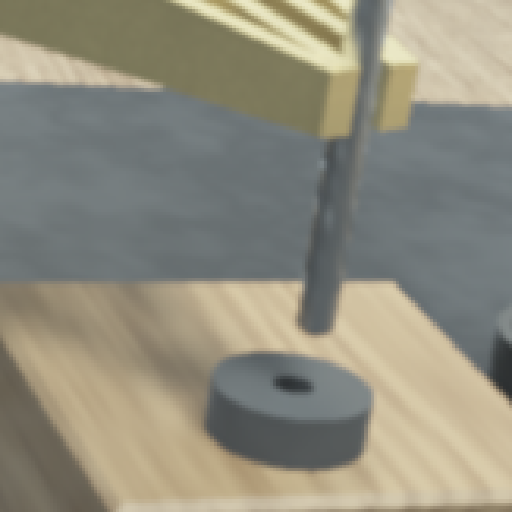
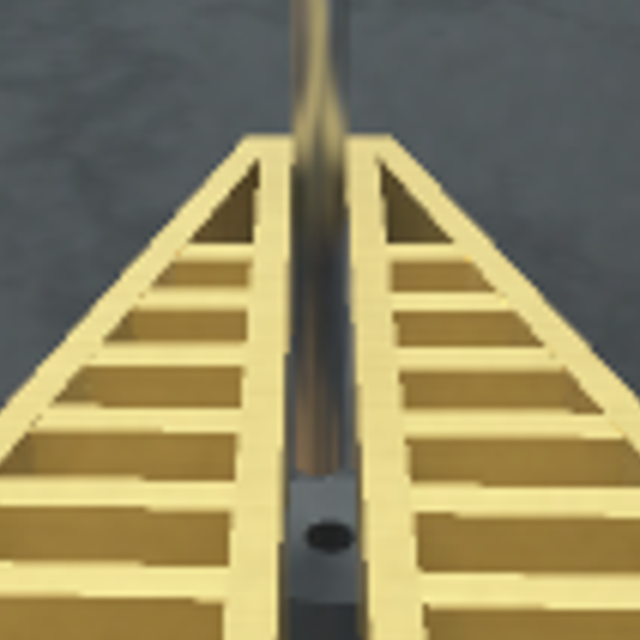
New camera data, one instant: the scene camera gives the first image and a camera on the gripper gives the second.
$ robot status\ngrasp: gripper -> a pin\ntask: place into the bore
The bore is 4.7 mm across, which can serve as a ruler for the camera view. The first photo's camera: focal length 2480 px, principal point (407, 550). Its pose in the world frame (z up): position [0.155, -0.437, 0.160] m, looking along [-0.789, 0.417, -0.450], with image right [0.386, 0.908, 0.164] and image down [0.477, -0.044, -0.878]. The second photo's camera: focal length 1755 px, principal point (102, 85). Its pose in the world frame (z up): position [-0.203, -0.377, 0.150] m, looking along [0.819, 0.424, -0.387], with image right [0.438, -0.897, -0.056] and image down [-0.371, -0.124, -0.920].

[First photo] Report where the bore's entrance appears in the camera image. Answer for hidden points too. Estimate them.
(293, 384)
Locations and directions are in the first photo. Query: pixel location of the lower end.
(314, 330)
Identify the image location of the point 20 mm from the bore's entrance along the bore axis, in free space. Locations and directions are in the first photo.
(319, 216)
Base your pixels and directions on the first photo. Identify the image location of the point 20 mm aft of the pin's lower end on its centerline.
(344, 160)
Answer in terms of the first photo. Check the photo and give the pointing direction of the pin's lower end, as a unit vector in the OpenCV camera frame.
[-0.18, 0.86, 0.48]
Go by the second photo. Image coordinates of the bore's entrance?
(330, 537)
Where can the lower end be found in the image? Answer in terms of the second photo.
(318, 468)
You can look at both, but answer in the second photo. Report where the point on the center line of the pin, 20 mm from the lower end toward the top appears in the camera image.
(318, 269)
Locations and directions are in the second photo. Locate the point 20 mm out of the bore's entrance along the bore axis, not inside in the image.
(329, 347)
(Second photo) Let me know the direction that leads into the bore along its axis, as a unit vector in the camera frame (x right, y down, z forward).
[0.06, 0.92, 0.39]
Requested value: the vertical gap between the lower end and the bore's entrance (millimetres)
7 mm
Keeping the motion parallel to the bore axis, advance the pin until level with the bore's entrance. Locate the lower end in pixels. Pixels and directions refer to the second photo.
(319, 530)
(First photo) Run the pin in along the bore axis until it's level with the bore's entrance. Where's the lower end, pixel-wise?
(305, 386)
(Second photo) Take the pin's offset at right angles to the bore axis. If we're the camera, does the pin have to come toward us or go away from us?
toward us
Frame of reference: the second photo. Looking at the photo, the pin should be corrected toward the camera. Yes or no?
Yes
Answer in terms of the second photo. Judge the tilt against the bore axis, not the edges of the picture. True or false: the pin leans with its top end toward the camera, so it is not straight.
False
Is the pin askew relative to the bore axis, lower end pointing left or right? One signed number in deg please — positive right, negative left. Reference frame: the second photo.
-1
